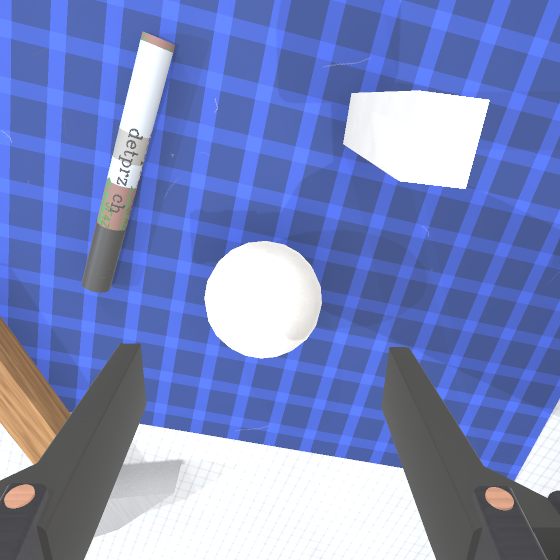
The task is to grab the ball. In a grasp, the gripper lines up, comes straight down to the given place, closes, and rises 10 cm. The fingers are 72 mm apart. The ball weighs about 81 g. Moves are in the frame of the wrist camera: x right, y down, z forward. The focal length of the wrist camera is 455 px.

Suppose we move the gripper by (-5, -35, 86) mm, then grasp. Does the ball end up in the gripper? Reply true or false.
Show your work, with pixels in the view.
Open fingertips: (187, 265) and (334, 268)
Their height above the table: 52 mm
Way in: clear.
The fingers overlap it by 7 mm from their tips.
They meet a corner or a slope.
That's too steep for friction to hold.
Answer: false

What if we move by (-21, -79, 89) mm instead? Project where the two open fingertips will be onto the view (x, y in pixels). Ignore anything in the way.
(155, 177) and (301, 181)

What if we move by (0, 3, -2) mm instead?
(141, 387) and (386, 390)

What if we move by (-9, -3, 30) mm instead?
(144, 349) and (342, 352)

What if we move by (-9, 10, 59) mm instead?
(164, 369) and (332, 371)
